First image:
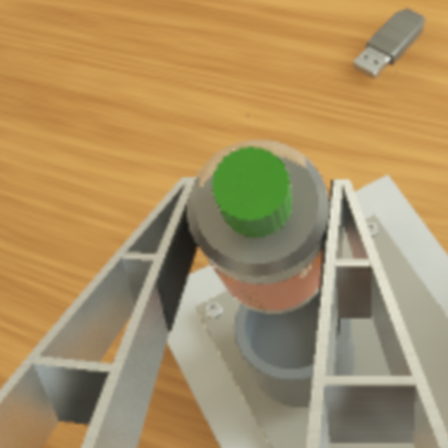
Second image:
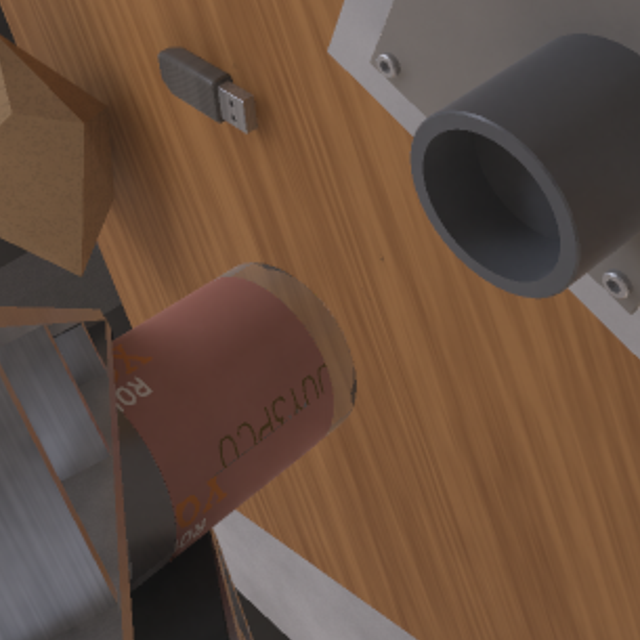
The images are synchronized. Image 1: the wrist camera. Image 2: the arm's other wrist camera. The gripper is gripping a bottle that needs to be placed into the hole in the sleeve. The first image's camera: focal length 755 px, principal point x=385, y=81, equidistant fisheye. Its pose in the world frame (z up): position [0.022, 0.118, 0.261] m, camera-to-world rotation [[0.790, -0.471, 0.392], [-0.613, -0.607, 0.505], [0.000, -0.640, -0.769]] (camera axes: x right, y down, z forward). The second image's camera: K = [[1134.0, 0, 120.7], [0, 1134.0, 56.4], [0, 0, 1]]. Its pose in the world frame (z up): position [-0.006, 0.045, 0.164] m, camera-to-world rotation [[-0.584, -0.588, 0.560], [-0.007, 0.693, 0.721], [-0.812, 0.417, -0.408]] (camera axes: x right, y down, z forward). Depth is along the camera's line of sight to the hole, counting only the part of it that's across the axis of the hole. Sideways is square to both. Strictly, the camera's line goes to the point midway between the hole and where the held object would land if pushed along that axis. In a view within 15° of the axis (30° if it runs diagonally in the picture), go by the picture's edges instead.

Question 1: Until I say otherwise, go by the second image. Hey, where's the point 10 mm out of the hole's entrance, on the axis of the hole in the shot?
x=446, y=234

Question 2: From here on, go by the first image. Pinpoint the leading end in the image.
x=274, y=260

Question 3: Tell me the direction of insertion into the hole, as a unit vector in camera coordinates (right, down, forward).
[0.00, 0.64, 0.77]

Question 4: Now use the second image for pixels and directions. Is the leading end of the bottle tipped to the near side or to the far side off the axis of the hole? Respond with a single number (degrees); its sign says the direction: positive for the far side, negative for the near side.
14

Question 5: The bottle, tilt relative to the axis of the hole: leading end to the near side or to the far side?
Far side

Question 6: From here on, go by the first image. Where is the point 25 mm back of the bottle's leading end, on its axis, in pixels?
x=266, y=234

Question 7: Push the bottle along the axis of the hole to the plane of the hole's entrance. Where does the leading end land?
x=292, y=325

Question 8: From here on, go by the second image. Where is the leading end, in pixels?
x=290, y=341

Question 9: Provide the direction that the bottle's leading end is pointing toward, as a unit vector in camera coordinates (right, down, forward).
[0.74, -0.30, 0.60]

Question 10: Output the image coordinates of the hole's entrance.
x=487, y=206

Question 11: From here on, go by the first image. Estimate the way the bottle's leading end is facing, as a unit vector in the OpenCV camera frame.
[-0.07, 0.45, 0.89]

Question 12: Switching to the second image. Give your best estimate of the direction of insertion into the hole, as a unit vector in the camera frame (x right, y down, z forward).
[0.81, -0.42, 0.41]

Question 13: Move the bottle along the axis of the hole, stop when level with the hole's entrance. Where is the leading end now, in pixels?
x=488, y=204

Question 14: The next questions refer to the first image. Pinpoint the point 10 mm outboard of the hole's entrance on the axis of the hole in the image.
x=288, y=311

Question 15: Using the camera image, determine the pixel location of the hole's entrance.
x=292, y=324

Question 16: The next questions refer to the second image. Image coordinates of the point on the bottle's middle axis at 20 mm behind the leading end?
x=200, y=404

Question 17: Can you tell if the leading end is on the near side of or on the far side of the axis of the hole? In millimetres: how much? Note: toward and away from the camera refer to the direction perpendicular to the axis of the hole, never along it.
0.4 mm to the near side

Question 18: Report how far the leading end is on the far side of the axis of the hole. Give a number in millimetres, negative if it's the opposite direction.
-0.4
